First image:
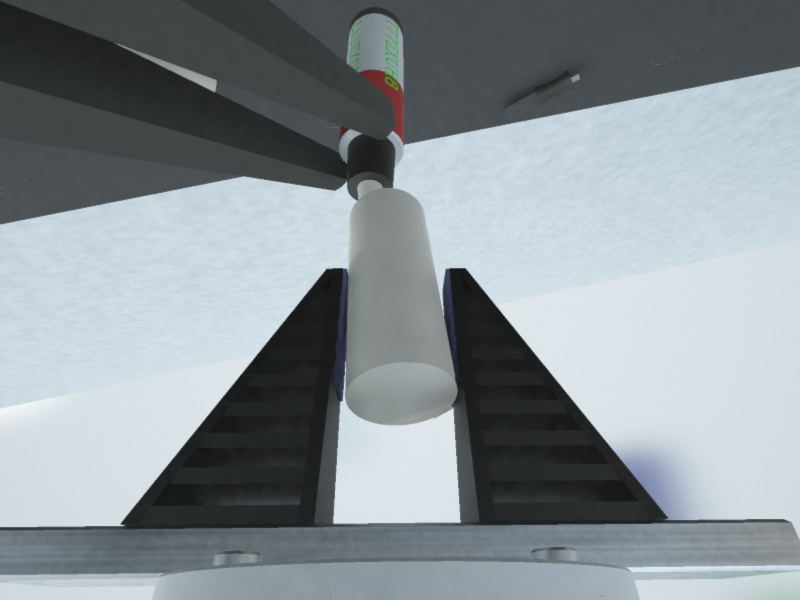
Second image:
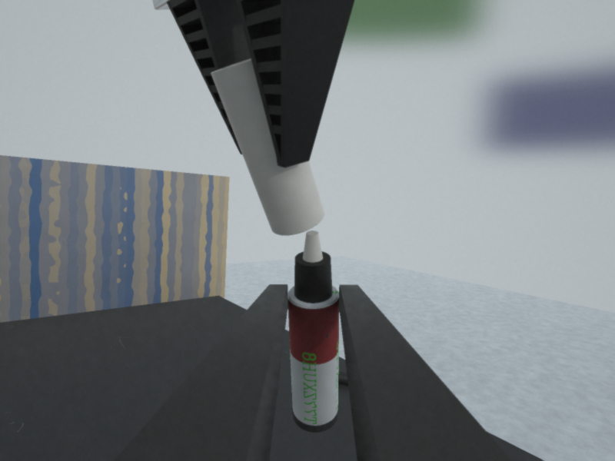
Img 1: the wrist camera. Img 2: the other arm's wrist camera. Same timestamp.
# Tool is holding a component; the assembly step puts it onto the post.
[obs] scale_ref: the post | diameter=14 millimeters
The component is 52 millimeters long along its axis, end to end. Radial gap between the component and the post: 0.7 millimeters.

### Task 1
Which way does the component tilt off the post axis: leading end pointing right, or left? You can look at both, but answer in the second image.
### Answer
Right
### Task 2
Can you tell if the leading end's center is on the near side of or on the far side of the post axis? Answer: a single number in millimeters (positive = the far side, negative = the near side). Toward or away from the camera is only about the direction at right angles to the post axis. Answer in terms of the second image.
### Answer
2.7
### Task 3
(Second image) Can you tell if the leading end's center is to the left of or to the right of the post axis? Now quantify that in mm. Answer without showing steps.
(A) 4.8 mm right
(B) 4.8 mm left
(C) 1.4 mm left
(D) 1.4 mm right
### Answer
B
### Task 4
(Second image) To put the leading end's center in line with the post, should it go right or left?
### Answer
Right
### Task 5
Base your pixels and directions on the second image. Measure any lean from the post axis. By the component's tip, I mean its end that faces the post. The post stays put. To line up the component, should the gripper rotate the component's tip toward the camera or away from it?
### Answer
Rotate the tip 6° toward the camera.
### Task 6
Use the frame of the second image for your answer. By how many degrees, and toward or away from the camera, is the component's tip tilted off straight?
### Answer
6 degrees, away from the camera.
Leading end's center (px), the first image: (387, 220)
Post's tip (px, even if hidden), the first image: (369, 215)
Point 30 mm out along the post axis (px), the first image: (364, 318)
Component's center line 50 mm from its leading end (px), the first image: (400, 386)
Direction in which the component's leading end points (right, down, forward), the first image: [-0.07, -0.69, 0.72]
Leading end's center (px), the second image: (298, 220)
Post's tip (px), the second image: (312, 232)
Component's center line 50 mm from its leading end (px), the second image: (246, 69)
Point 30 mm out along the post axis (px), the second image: (310, 143)
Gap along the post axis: 3.5 mm
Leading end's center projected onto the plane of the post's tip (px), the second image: (298, 230)
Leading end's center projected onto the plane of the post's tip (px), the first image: (387, 209)
